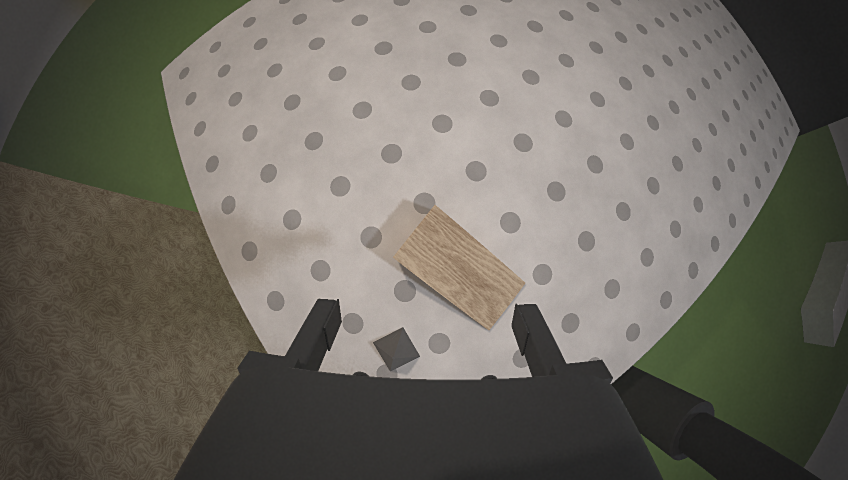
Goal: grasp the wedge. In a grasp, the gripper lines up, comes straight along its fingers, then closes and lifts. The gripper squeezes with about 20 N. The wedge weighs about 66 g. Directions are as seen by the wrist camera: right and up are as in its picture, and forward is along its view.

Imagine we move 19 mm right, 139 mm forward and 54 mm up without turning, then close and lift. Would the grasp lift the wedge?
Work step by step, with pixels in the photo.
Open fingertips: (400, 217) and (491, 219)
Their height above the table: 13 mm
Way in: clear.
The fingers overlap it by 22 mm from their tips.
They meet a corner or a slope.
That's too steep for friction to hold.
Answer: No.
